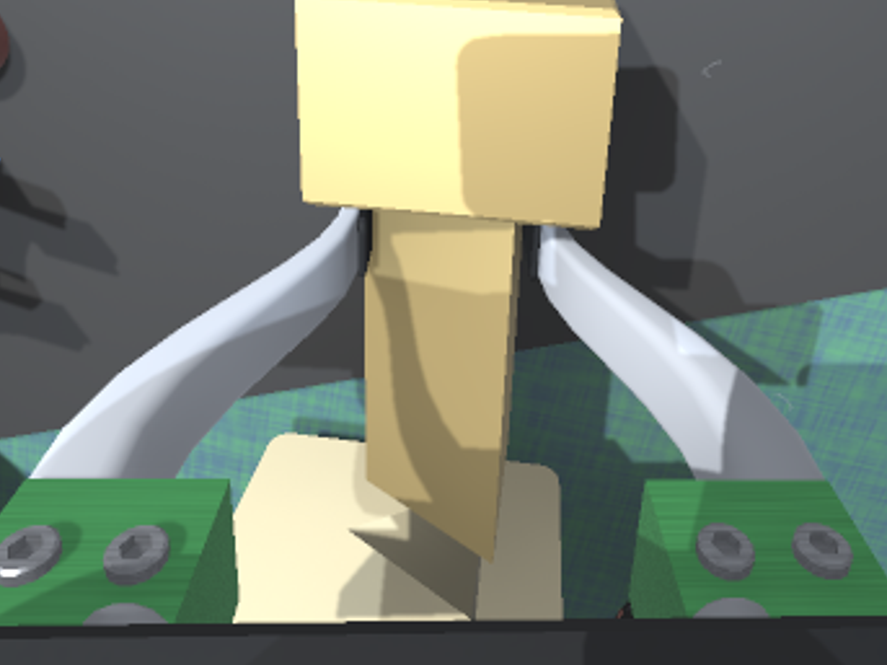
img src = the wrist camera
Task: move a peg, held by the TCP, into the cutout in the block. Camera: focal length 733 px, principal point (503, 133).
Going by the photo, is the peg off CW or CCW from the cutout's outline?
It's off 2° CW.
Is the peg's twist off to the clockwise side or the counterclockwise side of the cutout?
clockwise
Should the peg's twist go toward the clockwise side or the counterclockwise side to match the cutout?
counterclockwise
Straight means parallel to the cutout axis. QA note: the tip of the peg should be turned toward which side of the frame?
Left
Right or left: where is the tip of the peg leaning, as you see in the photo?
right
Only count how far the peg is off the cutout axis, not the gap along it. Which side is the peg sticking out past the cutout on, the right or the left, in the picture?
right
